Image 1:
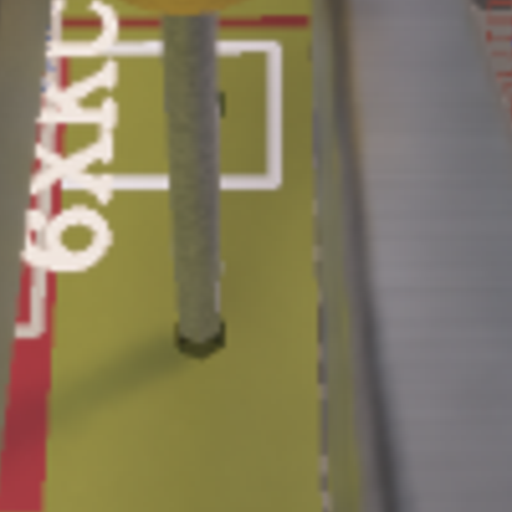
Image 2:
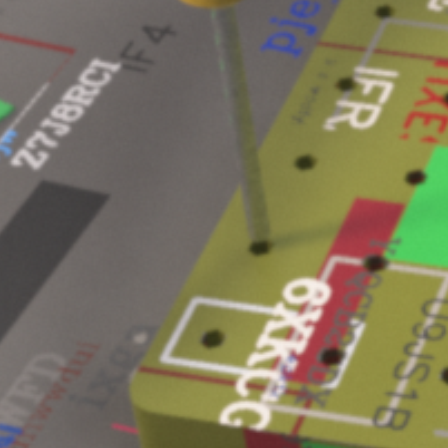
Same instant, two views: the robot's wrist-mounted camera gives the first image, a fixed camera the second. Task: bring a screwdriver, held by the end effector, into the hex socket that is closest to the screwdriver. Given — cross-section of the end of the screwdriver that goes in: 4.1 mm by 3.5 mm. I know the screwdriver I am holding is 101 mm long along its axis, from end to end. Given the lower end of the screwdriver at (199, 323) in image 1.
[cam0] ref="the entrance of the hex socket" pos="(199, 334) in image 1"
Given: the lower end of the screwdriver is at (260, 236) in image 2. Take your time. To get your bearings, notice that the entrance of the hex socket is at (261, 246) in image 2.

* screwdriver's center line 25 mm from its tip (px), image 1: (194, 184)
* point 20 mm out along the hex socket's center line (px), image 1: (195, 226)
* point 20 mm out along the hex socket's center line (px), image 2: (248, 168)
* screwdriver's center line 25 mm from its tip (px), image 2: (243, 136)
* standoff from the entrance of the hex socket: 2.6 mm
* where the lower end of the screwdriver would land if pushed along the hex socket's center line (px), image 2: (261, 245)
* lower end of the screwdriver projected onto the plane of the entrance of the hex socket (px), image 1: (199, 336)
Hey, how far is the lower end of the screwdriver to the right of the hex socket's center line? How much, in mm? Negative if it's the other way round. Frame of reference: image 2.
0.1
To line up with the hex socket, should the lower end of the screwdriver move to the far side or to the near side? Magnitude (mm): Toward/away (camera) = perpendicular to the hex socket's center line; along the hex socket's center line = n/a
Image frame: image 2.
near side, 0.2 mm
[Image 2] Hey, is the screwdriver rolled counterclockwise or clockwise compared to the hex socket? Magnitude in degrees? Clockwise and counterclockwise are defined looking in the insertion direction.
Hard to tell from this view: somewhere between 18° clockwise and 10° counterclockwise. I'd look again from closer, or from another side.
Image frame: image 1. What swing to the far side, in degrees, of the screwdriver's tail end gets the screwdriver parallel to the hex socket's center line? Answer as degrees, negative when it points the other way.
0
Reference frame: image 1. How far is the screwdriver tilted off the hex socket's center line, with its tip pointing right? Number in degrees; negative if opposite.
0
